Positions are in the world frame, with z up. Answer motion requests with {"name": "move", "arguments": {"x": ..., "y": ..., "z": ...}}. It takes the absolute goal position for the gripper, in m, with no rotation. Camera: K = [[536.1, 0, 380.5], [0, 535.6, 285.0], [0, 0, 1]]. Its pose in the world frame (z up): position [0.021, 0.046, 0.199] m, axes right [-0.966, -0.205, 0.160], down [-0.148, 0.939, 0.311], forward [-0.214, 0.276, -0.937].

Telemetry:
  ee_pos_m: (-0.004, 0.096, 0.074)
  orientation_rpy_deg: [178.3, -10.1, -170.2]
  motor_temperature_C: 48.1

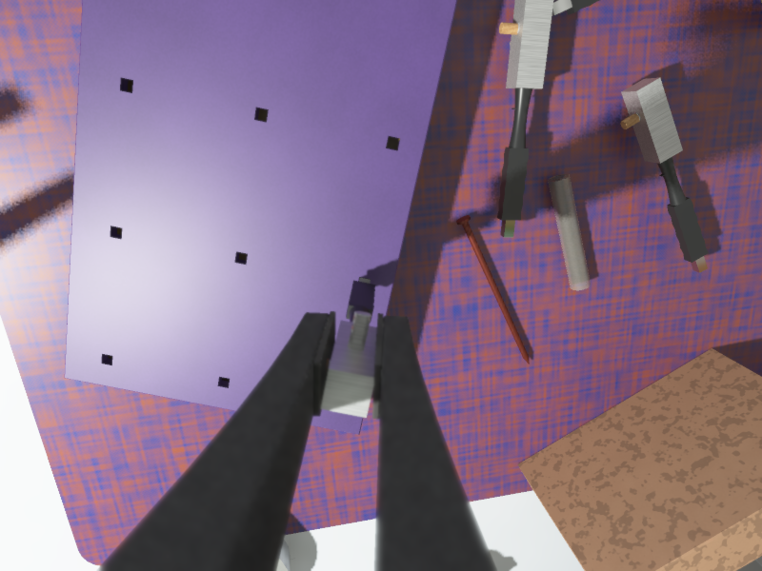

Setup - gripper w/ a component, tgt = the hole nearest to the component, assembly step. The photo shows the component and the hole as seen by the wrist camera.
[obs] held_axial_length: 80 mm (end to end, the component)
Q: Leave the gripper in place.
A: {"name": "move", "arguments": {"x": -0.004, "y": 0.096, "z": 0.074}}

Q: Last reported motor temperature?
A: 48.1 C
